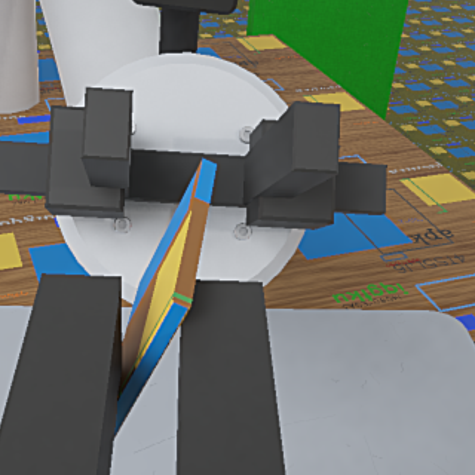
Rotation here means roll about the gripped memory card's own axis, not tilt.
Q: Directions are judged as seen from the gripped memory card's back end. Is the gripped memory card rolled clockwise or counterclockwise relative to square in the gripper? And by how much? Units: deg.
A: 21° clockwise
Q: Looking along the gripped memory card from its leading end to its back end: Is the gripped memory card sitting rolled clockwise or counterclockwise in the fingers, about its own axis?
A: Counterclockwise
